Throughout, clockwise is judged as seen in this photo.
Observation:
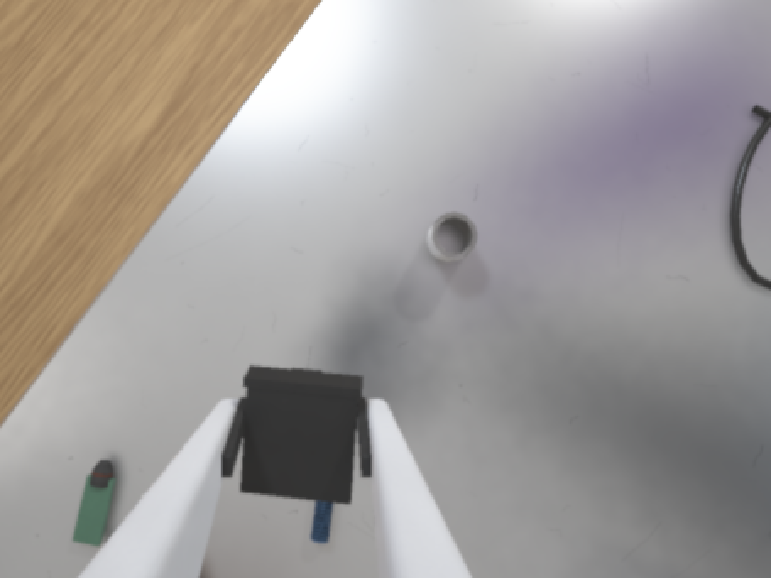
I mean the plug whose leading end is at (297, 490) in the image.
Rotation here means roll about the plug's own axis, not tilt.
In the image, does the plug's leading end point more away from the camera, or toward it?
away
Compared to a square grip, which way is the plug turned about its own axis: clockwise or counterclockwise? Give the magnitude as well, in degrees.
5° clockwise
